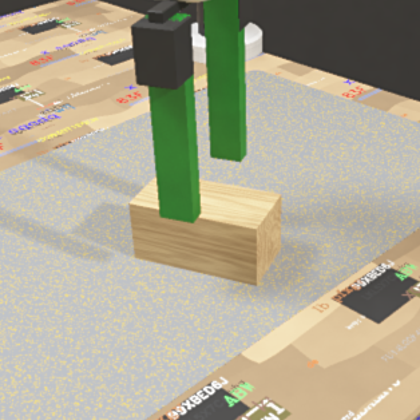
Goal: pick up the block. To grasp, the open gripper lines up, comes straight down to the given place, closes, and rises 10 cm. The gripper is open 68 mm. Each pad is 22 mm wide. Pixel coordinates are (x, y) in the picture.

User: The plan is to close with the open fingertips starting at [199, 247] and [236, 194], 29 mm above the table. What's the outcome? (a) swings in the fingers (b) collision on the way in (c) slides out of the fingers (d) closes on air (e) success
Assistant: e
